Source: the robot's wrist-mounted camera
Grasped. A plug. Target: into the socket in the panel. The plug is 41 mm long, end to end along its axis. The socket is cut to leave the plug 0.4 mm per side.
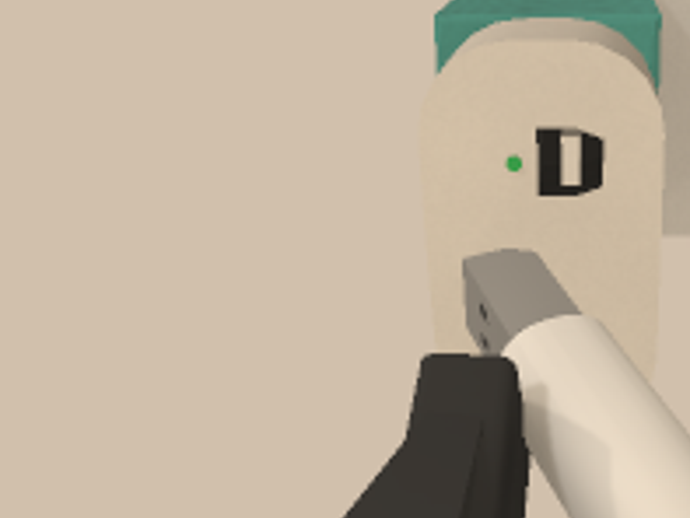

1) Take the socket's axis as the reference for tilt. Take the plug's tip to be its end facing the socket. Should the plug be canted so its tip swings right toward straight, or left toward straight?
Right
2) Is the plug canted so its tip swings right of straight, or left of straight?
Left
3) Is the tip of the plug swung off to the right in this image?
No.
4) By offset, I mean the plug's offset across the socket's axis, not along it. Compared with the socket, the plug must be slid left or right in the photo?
Right
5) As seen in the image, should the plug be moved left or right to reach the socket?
Right
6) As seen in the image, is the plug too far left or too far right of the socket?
Too far left
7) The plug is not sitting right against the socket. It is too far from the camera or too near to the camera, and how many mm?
Too far from the camera, by 4 mm.
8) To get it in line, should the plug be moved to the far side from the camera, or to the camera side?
To the camera side, 4 mm.
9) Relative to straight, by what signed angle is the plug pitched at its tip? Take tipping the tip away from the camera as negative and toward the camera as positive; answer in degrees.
+7°
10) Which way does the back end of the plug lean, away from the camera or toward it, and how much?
Away from the camera, 7 degrees.
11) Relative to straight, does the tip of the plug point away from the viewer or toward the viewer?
toward
